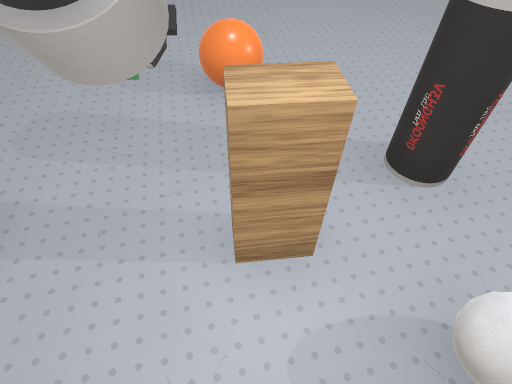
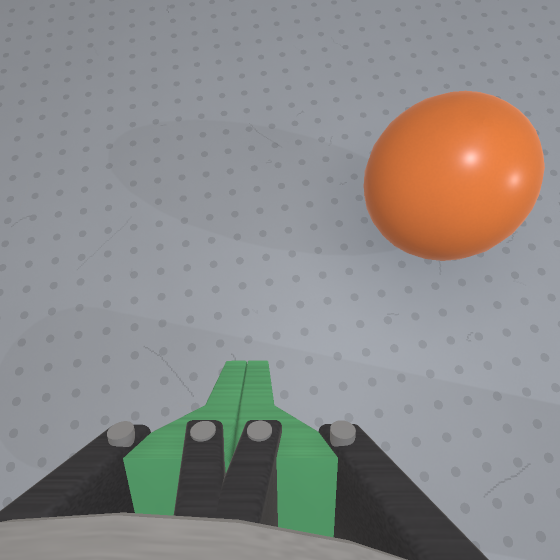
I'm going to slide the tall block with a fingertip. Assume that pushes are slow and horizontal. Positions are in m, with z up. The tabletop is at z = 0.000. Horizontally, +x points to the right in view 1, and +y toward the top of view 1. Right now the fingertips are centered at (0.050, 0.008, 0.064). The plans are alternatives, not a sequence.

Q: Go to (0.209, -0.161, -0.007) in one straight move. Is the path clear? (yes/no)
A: no

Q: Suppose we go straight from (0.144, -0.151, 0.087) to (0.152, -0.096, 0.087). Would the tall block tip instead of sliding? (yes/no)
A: yes

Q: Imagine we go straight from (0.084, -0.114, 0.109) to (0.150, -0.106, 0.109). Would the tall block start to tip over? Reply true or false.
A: true

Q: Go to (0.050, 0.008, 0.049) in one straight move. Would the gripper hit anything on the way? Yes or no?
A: No

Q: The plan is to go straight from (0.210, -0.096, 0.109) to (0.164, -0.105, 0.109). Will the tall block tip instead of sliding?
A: Yes

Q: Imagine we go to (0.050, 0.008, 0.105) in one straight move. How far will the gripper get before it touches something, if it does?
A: All the way

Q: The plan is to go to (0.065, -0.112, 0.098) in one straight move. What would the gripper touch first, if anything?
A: Nothing

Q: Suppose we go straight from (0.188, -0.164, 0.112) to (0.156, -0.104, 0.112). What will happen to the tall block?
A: It starts to tip over.
